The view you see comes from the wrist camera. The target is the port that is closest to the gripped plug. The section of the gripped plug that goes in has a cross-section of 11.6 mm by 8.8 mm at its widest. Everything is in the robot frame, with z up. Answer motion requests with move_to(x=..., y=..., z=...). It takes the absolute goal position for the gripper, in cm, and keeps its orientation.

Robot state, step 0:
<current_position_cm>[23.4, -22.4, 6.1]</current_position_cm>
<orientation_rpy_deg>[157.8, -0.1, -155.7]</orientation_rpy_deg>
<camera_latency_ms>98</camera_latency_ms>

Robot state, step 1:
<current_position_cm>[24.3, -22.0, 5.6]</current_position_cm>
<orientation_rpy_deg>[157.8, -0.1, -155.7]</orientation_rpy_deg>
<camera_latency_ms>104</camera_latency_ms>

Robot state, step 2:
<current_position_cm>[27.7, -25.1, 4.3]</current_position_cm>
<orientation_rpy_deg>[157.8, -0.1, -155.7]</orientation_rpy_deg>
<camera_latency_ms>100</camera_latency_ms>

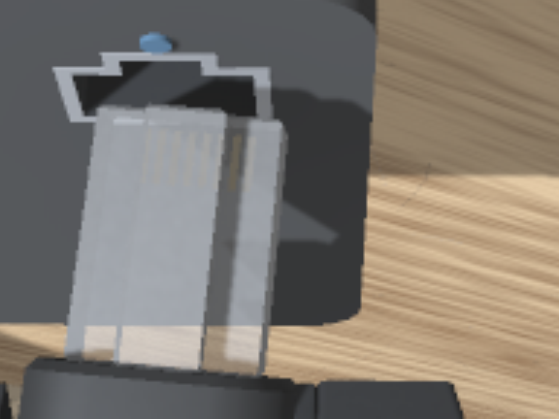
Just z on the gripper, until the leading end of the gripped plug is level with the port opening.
move_to(x=27.7, y=-25.1, z=4.0)
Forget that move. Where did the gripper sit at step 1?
[24.3, -22.0, 5.6]
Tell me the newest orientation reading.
[157.8, -0.1, -155.7]
